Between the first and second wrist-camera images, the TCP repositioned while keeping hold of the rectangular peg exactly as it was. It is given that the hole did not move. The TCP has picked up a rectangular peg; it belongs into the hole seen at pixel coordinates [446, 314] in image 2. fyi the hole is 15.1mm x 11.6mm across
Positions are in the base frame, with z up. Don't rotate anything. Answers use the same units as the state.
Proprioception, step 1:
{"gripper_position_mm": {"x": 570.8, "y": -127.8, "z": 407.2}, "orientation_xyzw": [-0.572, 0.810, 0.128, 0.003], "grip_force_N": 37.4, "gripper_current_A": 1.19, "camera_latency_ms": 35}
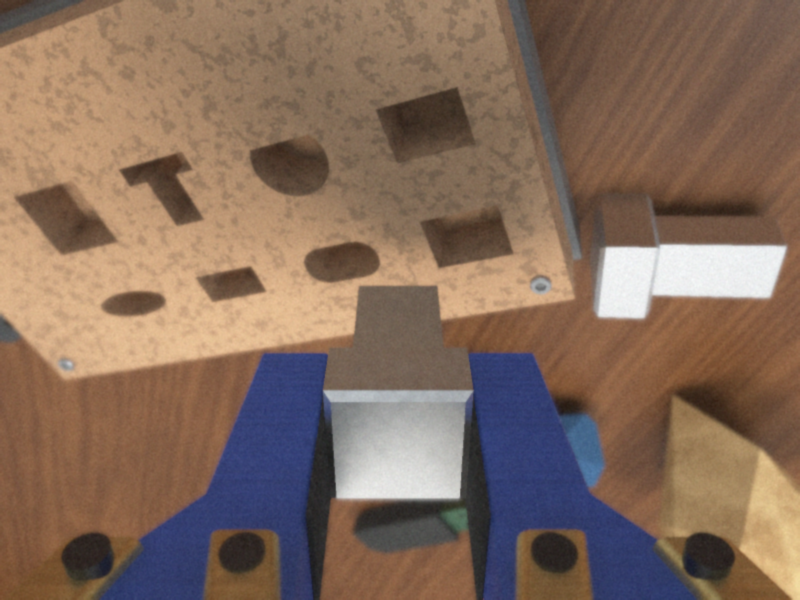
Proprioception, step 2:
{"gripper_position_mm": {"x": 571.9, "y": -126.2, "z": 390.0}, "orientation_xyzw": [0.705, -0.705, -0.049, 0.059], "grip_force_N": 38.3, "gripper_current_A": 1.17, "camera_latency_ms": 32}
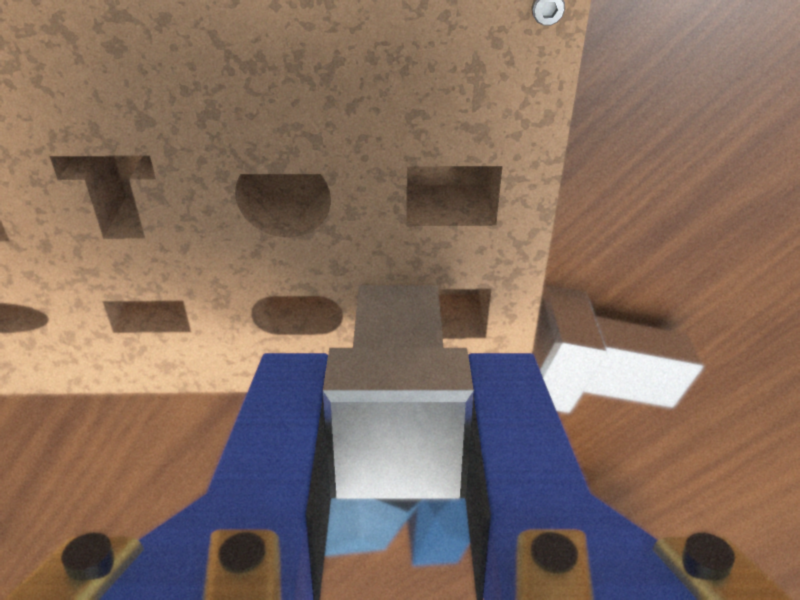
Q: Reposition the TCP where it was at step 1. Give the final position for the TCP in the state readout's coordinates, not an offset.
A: {"x": 570.8, "y": -127.8, "z": 407.2}

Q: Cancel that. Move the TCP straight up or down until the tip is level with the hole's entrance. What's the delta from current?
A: {"x": 0.0, "y": 0.0, "z": -1.8}
